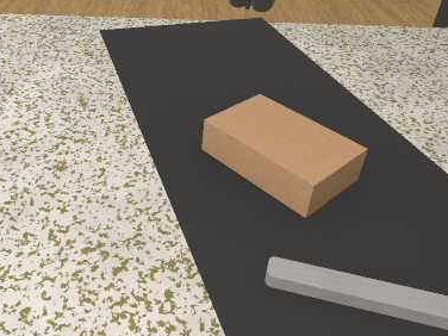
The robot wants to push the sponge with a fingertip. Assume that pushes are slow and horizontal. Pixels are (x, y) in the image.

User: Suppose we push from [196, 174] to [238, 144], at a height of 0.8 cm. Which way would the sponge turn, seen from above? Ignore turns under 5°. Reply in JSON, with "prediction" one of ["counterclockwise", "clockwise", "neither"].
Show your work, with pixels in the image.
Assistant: In the image, it goes mostly right.
The center of mass is at [280, 149]. Projected to the push's height, it's at [278, 155].
The push's line passes above the center of mass.
Pushing right, above the center of mass, turns it clockwise.
Answer: {"prediction": "clockwise"}
